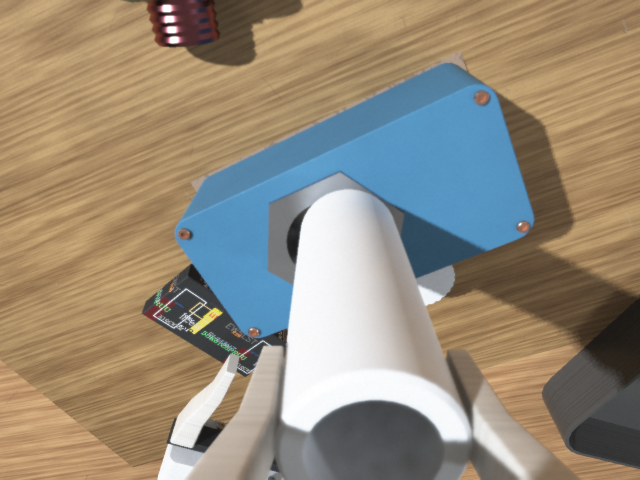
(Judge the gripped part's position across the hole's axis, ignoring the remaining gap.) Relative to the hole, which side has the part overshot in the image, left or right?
Right

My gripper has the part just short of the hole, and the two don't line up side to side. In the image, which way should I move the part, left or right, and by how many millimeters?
Left, 6.1 mm

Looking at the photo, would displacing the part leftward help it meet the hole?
Yes

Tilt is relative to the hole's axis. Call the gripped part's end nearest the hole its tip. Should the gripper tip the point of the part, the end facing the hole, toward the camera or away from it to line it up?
Toward the camera

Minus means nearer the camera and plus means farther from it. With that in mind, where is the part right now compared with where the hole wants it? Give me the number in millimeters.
-4.5 mm
